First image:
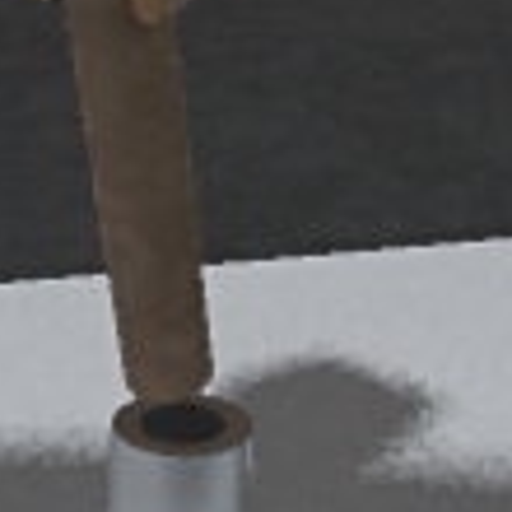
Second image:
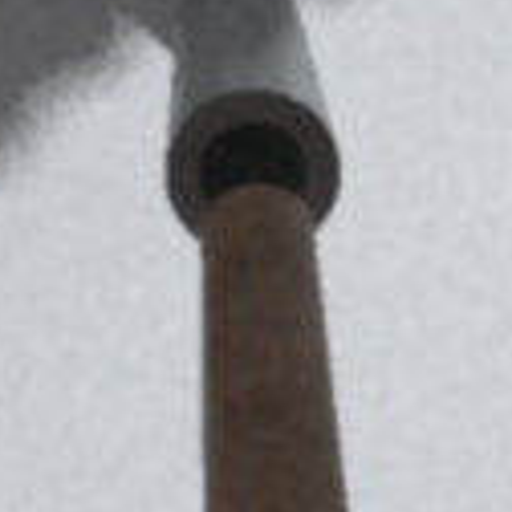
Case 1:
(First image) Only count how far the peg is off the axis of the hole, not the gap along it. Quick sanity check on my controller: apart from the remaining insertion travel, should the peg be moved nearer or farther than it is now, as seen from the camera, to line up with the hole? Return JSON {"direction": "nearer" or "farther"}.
{"direction": "farther"}

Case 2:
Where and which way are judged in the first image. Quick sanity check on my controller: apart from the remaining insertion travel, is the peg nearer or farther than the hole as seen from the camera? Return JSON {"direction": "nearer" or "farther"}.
{"direction": "nearer"}

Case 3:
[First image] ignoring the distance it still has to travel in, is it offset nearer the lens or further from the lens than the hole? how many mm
nearer the lens, 2.3 mm

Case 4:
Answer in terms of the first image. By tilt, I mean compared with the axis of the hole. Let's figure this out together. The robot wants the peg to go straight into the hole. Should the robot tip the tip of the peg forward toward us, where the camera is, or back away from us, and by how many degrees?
Forward toward us, 10 degrees.

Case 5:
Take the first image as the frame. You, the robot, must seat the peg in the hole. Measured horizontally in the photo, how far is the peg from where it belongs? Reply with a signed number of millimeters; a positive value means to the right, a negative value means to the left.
-1.8 mm

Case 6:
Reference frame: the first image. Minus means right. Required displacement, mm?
-1.8 mm

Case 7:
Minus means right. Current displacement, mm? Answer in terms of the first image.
1.8 mm

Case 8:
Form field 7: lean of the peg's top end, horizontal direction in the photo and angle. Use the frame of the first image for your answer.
Left, 9°

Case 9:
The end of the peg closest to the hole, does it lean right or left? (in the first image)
It leans right.
